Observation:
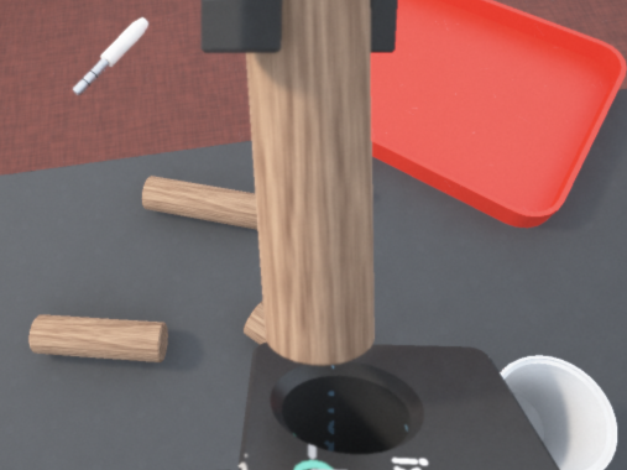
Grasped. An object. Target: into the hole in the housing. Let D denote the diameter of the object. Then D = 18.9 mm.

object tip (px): (319, 337)
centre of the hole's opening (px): (345, 401)
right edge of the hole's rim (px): (410, 406)
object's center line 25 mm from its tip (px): (313, 202)
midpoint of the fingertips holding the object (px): (307, 52)
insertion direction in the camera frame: [0.04, 0.97, 0.22]
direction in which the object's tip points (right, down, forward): [0.08, 0.96, 0.25]
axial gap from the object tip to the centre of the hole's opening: 10.0 mm
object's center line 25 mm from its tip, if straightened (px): (319, 200)
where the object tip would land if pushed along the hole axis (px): (319, 387)
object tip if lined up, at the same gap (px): (345, 349)

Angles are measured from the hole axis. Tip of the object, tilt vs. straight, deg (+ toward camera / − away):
-2.2°

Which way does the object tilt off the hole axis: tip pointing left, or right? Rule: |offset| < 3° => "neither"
neither

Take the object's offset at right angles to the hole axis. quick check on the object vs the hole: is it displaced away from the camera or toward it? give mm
away from the camera, 3.5 mm
